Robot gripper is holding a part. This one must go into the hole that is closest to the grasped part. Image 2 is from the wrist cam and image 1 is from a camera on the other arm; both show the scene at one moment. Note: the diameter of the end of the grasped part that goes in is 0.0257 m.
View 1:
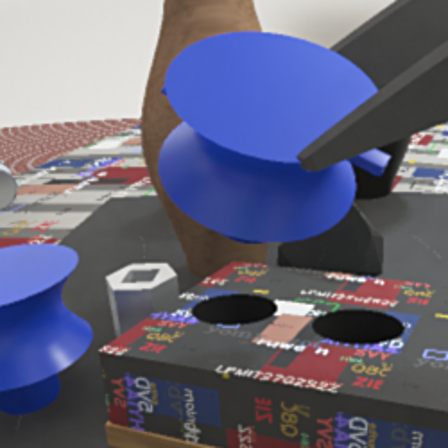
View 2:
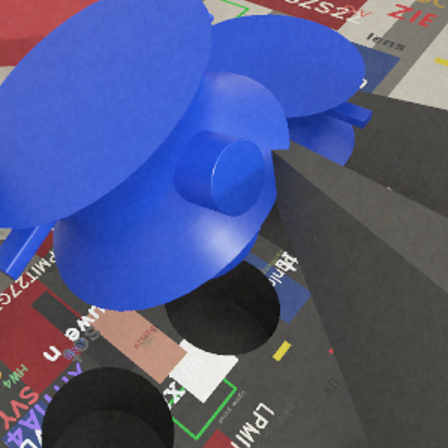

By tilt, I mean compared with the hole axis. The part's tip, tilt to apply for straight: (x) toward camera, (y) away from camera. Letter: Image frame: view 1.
x

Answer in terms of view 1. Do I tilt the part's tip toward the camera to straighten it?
Yes.

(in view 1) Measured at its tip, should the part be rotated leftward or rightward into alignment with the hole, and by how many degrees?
Rightward, 9.3°

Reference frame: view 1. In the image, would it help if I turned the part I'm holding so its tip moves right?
Yes

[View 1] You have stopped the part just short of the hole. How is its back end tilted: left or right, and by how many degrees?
Right, 9.3°

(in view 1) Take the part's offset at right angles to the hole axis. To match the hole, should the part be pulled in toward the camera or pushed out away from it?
Pushed out

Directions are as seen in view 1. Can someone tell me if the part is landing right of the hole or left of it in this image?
It's landing right of it.
